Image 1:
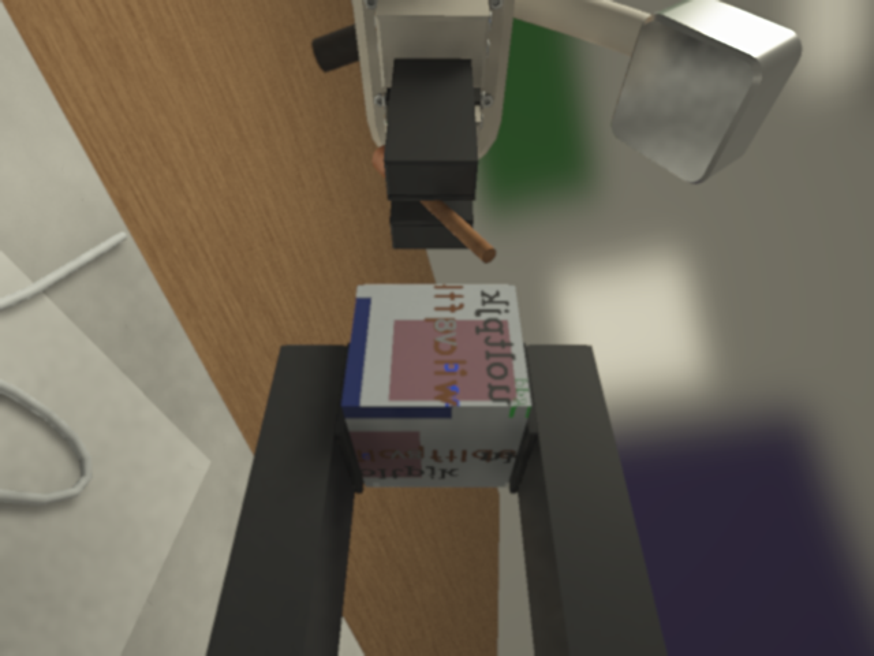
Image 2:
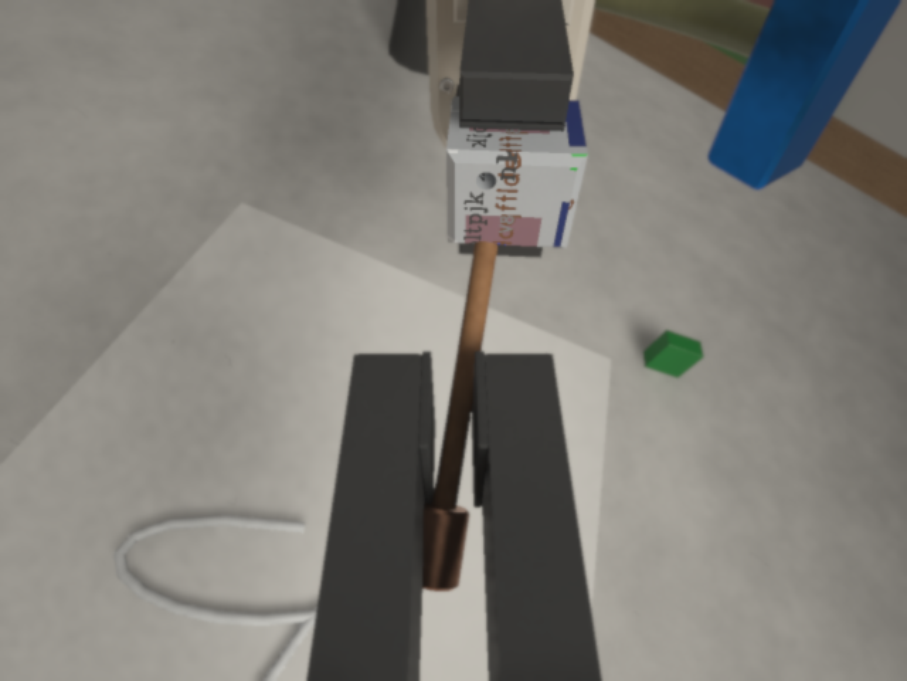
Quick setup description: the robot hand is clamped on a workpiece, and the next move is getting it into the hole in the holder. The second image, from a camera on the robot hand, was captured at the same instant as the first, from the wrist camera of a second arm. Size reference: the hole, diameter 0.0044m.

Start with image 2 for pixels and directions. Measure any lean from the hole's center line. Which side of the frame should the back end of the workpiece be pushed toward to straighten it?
Right
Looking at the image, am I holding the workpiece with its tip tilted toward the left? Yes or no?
No
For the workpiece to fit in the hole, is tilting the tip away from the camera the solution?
Yes
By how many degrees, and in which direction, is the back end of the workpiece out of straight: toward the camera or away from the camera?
29.2°, away from the camera
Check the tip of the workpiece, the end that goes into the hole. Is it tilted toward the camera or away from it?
Toward the camera
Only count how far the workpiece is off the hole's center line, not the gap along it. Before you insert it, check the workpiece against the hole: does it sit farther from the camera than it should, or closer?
Closer
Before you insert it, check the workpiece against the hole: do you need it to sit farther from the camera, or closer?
Farther
